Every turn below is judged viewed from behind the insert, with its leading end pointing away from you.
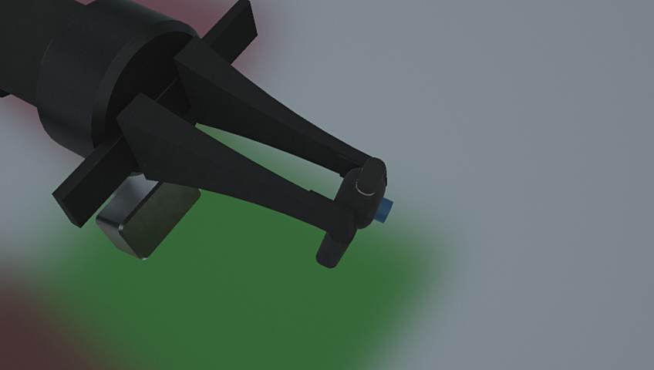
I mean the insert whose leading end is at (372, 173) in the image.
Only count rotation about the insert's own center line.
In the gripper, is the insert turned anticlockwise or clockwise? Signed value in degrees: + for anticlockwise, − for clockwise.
-10.8
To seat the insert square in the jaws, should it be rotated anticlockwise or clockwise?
Anticlockwise
